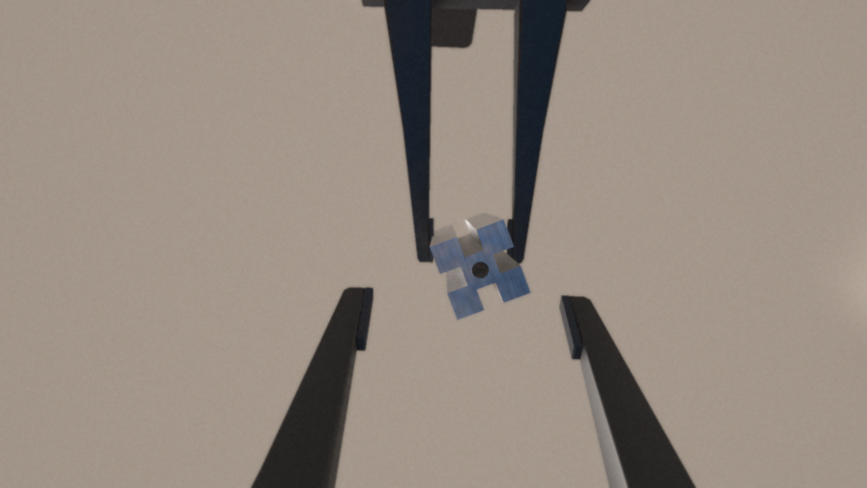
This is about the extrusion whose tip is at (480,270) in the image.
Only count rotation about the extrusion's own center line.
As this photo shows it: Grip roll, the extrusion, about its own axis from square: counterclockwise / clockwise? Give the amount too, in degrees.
Counterclockwise, 21.5°
